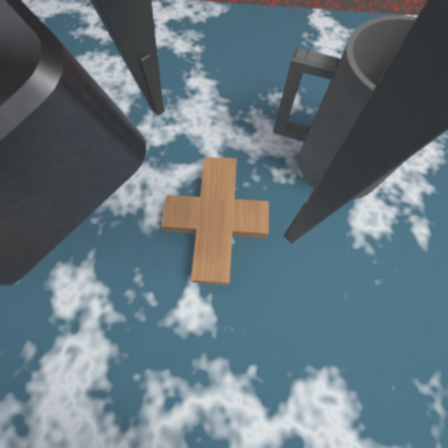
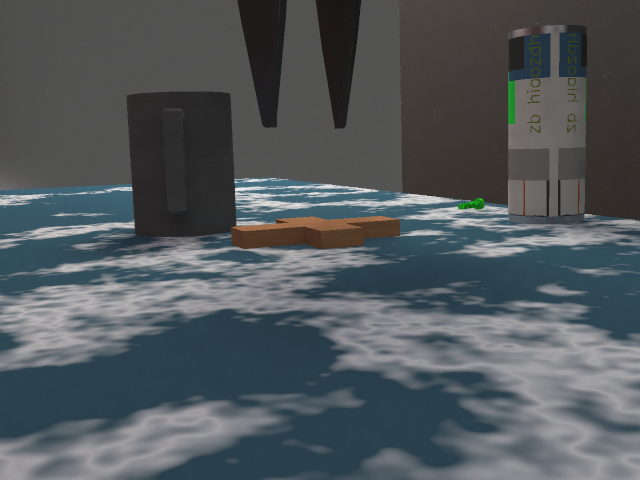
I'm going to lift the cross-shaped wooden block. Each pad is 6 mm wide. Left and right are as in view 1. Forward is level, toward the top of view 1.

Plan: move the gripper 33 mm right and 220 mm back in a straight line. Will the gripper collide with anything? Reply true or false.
true
